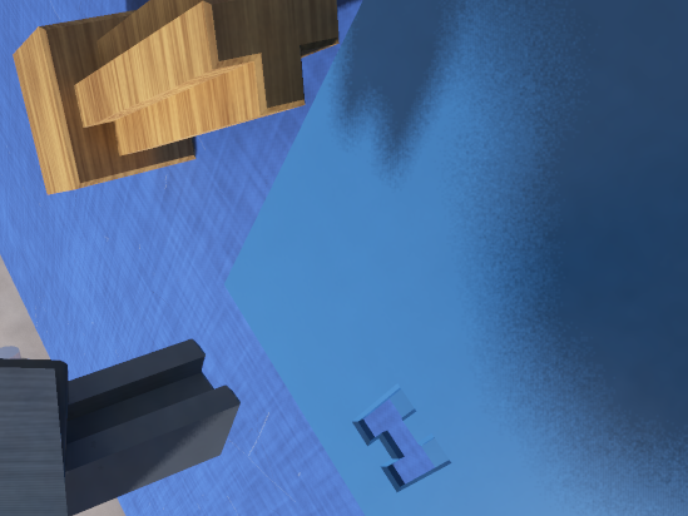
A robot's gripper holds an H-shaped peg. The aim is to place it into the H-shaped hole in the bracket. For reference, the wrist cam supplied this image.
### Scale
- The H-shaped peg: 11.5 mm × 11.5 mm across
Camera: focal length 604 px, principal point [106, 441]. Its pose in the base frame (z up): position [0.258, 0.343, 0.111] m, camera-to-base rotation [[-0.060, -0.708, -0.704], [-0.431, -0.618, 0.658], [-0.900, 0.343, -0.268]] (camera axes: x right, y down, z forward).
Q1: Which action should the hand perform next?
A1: Twist the H-shaped peg 11° clockwise, as seen from its tail end. Shift the H-shaped peg 15 mm toward the bottom of the picture and 3 mm further from the camera. Then push it straight in.

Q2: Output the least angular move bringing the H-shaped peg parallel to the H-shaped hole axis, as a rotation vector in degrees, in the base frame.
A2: [0, 0, 0]

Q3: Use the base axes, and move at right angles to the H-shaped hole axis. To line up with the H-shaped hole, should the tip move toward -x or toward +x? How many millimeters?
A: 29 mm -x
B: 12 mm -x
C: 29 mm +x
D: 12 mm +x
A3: B

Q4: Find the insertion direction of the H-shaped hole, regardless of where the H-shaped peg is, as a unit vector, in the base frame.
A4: [0.00, 0.00, -1.00]

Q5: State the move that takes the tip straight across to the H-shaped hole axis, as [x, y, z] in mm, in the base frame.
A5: [-12.0, -10.2, 0.0]

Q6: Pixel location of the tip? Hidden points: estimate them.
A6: [211, 396]

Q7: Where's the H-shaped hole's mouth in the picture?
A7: [397, 440]

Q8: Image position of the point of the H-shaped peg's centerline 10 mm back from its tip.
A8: [144, 421]

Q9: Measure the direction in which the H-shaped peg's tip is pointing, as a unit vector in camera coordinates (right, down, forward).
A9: [0.90, -0.34, 0.27]

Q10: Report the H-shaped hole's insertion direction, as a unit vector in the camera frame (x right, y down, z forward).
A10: [0.90, -0.34, 0.27]

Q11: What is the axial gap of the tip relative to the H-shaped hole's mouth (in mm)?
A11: 26

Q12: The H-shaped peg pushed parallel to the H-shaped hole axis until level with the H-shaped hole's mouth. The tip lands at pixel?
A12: [367, 337]

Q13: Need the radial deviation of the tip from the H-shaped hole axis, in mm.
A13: 16
